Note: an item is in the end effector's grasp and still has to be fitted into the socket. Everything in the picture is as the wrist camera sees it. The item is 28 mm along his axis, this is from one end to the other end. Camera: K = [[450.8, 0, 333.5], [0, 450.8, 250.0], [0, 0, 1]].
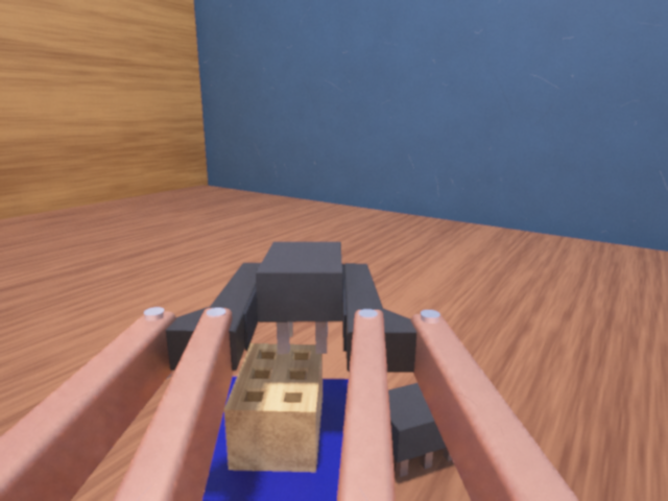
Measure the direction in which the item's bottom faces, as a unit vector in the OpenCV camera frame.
[0.00, 0.97, 0.26]
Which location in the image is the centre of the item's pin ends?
[305, 334]
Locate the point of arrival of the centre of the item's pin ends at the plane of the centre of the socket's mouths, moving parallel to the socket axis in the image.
[305, 360]
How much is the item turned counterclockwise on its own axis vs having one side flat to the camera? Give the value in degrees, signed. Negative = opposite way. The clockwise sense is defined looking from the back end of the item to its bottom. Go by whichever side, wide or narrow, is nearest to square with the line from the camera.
-4.4
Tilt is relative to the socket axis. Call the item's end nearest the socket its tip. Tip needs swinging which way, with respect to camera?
Away from the camera.
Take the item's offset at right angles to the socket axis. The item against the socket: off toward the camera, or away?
away
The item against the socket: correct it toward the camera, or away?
toward the camera
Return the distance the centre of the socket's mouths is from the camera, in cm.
15.7 cm
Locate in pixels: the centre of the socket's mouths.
[279, 373]
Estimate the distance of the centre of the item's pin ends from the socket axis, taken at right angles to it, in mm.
11.5 mm
